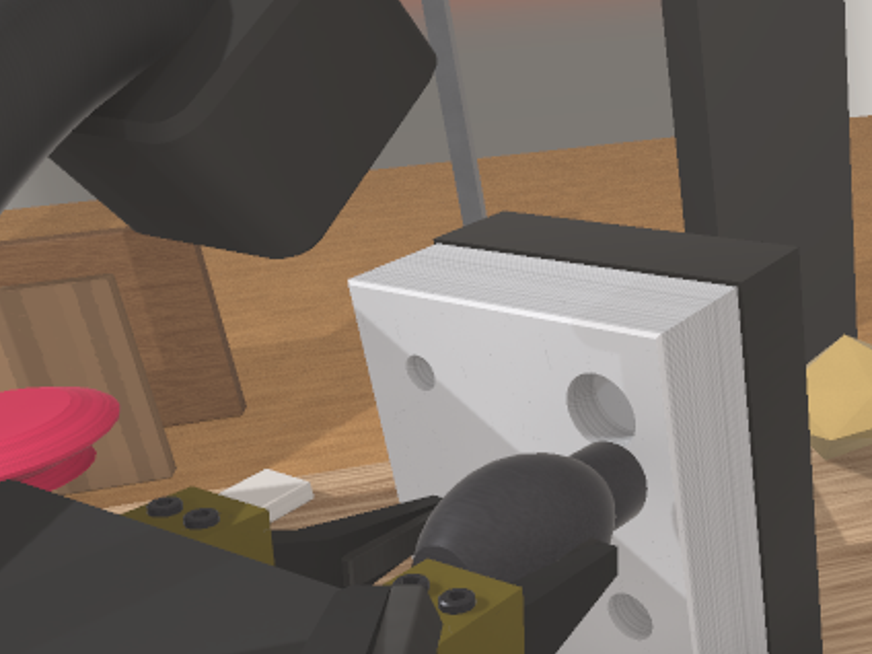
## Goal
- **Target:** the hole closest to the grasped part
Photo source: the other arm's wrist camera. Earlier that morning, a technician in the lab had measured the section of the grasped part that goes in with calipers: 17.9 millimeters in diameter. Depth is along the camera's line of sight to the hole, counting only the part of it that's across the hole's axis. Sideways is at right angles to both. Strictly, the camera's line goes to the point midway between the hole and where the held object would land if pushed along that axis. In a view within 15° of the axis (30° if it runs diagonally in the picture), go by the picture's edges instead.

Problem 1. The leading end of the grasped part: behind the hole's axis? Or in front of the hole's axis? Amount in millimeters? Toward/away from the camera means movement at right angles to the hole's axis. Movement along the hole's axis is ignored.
In front, 1 mm
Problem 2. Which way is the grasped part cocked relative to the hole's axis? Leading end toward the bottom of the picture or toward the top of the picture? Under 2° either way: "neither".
Down
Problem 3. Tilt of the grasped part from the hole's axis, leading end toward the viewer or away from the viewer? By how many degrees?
Away, 8°
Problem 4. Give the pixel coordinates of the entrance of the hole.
(600, 412)
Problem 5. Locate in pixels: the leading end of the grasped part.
(612, 480)
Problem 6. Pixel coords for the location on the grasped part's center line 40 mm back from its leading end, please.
(484, 559)
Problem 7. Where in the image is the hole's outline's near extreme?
(624, 394)
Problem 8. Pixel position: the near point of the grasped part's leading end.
(639, 462)
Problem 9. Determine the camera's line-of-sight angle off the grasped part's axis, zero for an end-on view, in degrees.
41°
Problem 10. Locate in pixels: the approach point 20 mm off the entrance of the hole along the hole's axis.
(538, 453)
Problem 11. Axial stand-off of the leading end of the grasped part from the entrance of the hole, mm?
10 mm
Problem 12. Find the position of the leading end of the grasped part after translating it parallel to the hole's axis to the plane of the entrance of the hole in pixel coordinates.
(640, 459)
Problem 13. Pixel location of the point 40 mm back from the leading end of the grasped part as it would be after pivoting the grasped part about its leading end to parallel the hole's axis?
(476, 582)
